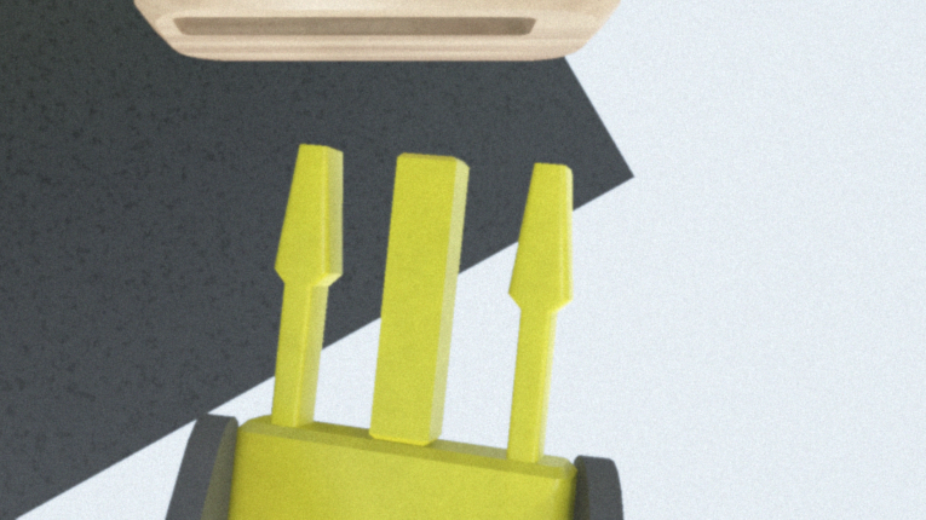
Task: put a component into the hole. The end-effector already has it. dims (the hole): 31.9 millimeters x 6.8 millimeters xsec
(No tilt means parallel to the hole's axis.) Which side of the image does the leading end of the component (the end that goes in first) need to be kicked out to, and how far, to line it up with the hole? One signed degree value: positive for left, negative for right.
6.0°
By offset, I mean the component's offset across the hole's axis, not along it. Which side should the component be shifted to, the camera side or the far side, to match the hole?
The camera side, 20 mm.
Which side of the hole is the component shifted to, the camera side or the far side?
The far side, 20 mm.
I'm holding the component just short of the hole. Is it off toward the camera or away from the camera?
It's off away from the camera.
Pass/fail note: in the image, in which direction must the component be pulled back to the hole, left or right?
Left
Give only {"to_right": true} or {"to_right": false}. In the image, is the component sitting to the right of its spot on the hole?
{"to_right": true}
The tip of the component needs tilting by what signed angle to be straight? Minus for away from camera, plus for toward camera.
-2.9°
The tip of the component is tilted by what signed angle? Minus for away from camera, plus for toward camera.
+2.9°
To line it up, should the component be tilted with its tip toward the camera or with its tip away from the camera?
Tilt it 2.9° with its tip away from the camera.
